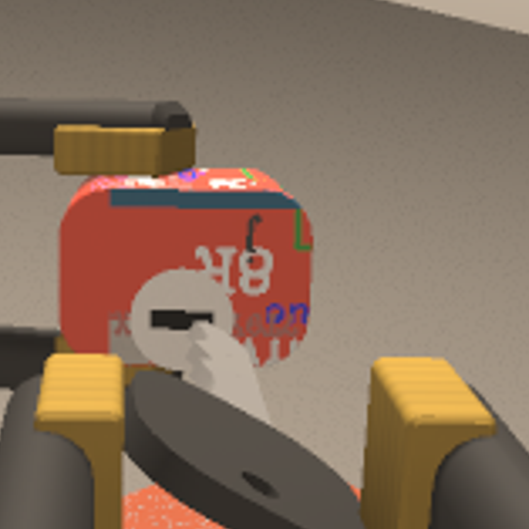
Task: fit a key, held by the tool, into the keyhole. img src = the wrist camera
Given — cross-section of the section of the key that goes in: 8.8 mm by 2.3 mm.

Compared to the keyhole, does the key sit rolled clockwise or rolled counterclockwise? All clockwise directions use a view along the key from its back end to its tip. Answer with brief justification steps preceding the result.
Across its tip, its midline runs from (202, 329) to (220, 339)
Matched to the keyhole, that would run from (201, 334) to (221, 334)
So it's rolled about 29° clockwise
Answer: clockwise

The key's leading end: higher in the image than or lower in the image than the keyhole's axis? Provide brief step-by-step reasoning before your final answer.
Tip at (211, 334), keyhole at (181, 320)
Gap along the axis ≈ 17.9 mm
Pushed straight in, it lands at (205, 309)
Its miss has a component of 10.8 px toward the top of the picture
Scale that way ≈ 6.92 px/mm
Offset = 10.8 / 6.92 = 1.6 mm
Answer: higher

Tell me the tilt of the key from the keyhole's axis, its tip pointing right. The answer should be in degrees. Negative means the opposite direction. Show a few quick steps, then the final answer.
Tip at (211, 334)
50 mm back along its center line: (246, 481)
If it were straight, that would be at (238, 443)
The difference has a component of 9.3 px right
At about 10.86 px/mm, that's 9.3 / 10.86 = 0.9 mm
Its back end leans asin(0.9 / 50) = 1° that way, so its tip points left
Answer: -1

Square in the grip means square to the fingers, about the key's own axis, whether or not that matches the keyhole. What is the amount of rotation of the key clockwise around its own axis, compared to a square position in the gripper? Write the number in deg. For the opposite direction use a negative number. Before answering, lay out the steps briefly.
Across its tip, its midline runs from (202, 329) to (220, 339)
Square in the fingers, that would run from (201, 334) to (221, 334)
So it's rolled about 29° clockwise
Answer: 29

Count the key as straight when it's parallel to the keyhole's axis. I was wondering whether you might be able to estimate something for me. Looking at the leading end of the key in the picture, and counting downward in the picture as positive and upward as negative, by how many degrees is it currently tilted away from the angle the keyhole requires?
-4°

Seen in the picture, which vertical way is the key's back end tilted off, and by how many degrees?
Down, 4°
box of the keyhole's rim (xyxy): [149, 310, 214, 329]
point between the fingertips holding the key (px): (242, 466)
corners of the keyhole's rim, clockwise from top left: (149, 310), (214, 311), (213, 329), (149, 329)
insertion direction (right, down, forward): [0.03, -0.27, 0.96]
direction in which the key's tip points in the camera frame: [0.02, -0.34, 0.94]
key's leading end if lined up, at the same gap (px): (185, 346)
